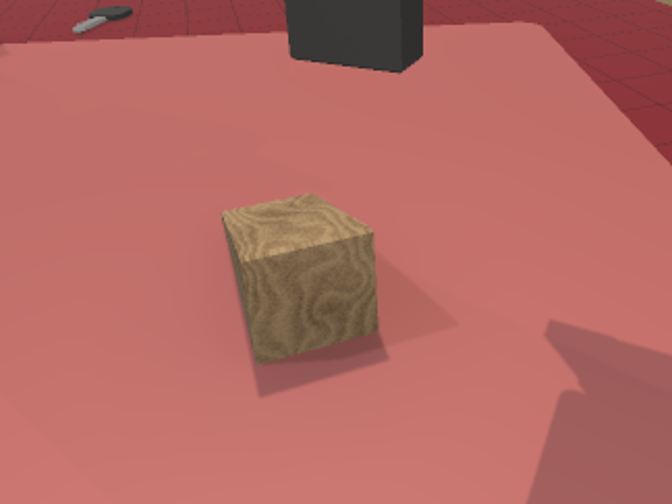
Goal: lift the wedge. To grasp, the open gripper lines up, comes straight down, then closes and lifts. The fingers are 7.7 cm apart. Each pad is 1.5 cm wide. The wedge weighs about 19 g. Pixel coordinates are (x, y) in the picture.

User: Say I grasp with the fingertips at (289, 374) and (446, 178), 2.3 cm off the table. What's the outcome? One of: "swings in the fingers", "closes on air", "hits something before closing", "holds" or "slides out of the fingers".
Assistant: slides out of the fingers
